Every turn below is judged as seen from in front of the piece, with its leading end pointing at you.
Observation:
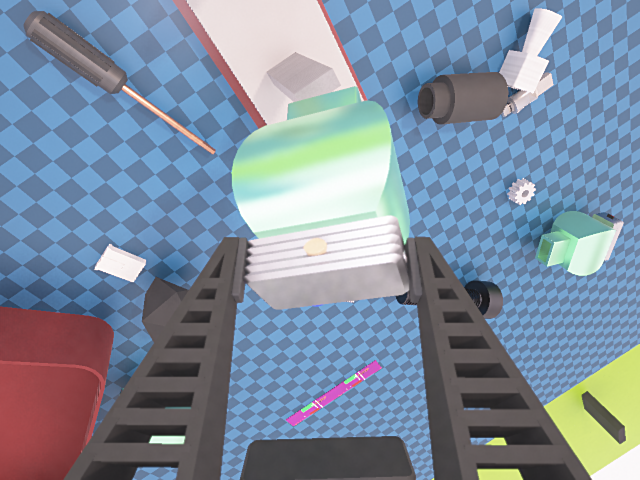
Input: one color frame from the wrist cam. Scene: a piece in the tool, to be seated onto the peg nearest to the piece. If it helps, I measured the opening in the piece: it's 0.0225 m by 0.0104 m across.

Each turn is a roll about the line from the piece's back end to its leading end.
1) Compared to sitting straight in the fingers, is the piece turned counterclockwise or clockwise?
clockwise
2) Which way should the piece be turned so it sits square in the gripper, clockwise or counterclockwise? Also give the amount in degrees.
counterclockwise, 17.0 deg
